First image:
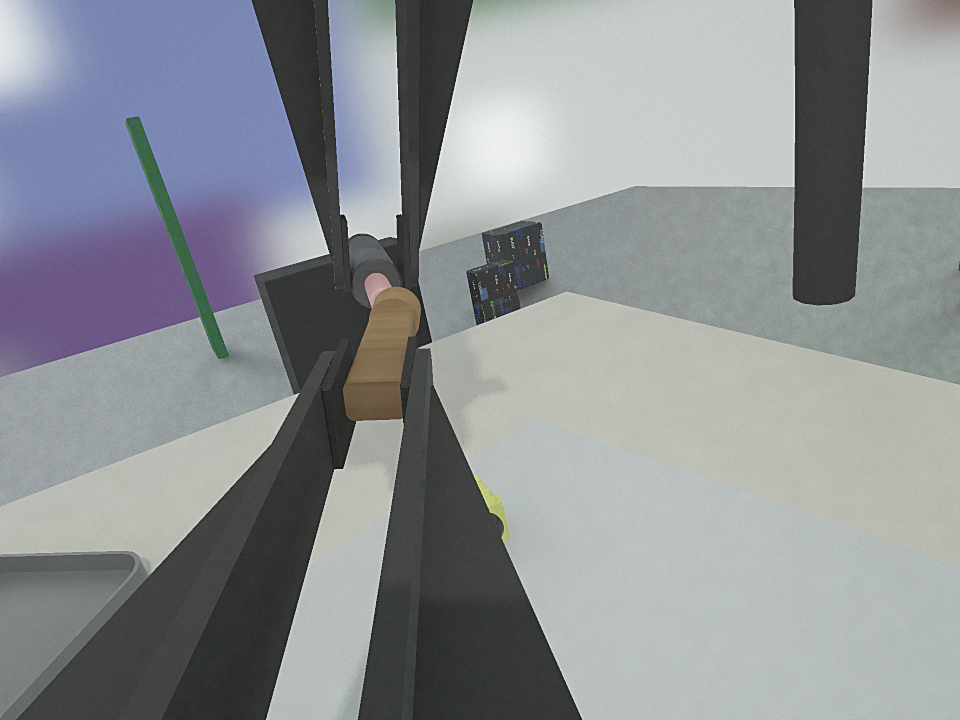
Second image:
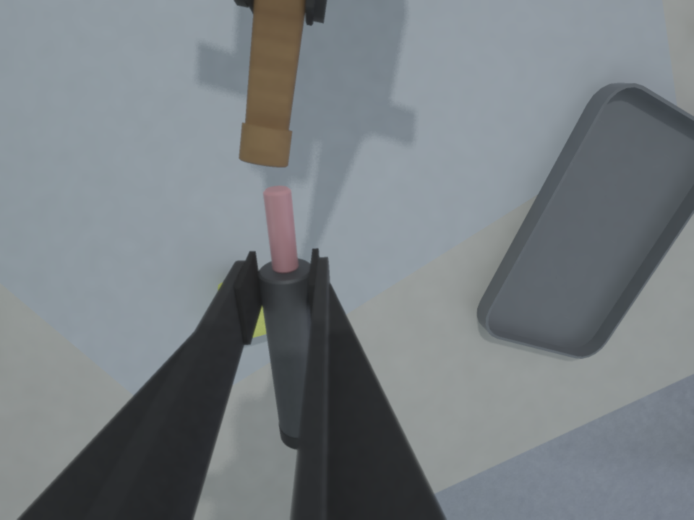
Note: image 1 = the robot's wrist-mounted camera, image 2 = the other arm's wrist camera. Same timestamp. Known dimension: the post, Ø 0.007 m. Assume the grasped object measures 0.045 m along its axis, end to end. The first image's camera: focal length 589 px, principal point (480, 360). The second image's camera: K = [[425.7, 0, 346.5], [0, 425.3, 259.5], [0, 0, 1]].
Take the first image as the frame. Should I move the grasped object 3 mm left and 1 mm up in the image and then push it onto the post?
No. Swing the grasped object's tail end 12° right and 7° up in the image, pivoting on its leading end. Then make that move, and push it straight on.
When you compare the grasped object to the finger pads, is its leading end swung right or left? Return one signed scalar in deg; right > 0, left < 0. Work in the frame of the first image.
0
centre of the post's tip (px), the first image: (384, 301)
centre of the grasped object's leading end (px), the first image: (397, 308)
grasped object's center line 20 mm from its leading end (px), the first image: (389, 342)
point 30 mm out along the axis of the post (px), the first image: (398, 333)
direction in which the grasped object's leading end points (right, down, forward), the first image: [-0.04, -0.44, 0.90]
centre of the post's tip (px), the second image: (276, 188)
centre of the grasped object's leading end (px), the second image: (263, 163)
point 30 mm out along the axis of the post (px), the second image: (262, 54)
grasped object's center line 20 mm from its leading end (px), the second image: (273, 74)
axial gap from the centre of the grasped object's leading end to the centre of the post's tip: 6 mm
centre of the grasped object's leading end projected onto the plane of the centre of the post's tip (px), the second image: (266, 188)
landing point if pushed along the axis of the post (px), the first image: (394, 303)
